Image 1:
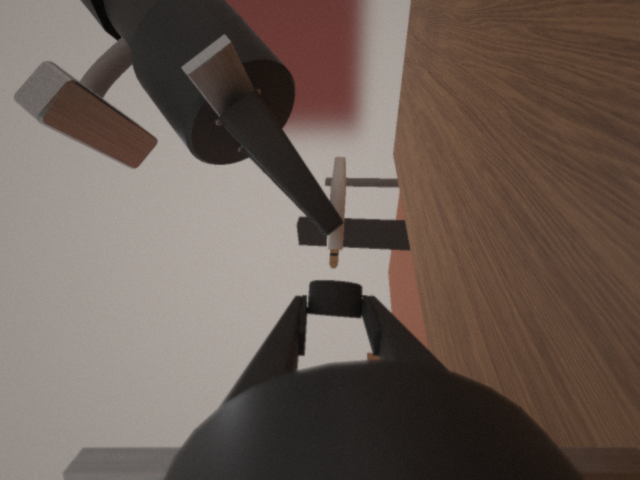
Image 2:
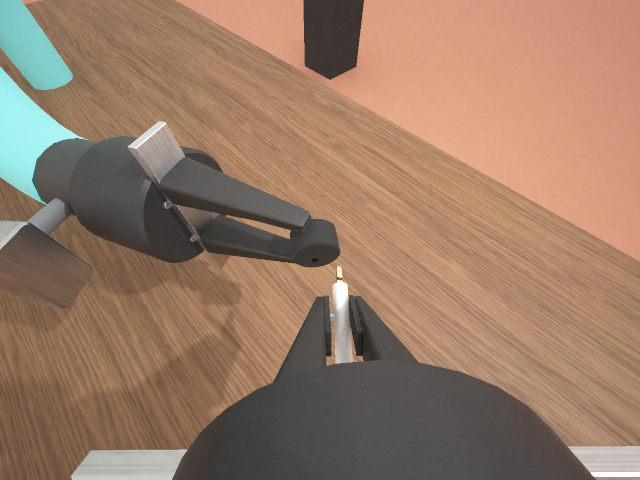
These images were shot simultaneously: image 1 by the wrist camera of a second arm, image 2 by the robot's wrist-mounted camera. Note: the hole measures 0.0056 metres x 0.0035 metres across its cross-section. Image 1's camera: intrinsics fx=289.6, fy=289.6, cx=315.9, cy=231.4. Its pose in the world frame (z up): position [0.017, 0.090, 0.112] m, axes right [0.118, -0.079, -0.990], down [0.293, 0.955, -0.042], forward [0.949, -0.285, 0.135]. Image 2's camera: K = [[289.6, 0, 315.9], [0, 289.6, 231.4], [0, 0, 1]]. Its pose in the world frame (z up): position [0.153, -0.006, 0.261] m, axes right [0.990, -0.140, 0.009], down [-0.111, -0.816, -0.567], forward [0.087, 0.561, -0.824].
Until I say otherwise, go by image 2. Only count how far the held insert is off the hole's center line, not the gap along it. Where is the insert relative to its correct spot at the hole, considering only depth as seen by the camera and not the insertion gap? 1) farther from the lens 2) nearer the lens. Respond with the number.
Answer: 2
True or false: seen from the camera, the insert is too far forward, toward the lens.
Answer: True
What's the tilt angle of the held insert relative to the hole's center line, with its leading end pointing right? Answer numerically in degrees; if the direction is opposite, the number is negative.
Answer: 8
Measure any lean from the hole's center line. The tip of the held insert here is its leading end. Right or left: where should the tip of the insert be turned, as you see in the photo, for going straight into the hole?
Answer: left
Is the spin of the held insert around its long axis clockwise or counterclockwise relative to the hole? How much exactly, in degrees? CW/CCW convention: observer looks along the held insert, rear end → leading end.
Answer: counterclockwise, 3 degrees
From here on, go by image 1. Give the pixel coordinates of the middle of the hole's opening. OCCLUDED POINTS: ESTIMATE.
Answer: (345,283)
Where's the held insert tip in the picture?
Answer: (333,268)
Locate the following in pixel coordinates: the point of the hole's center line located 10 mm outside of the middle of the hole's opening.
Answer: (346,264)
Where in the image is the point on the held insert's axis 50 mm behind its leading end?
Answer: (338,182)
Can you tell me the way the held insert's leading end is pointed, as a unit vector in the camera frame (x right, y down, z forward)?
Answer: [-0.07, 0.99, -0.15]
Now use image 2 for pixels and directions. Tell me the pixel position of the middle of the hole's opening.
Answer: (315,260)
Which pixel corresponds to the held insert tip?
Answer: (338,267)
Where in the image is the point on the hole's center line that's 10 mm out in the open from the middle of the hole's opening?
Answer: (317,276)
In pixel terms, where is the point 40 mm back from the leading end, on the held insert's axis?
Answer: (343,346)
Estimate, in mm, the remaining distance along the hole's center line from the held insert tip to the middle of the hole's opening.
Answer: 9 mm
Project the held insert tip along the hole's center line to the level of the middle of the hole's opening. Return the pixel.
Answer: (335,252)
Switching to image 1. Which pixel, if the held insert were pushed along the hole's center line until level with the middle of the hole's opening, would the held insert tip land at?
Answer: (332,285)
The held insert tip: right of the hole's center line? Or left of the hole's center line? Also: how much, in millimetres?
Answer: left, 7 mm
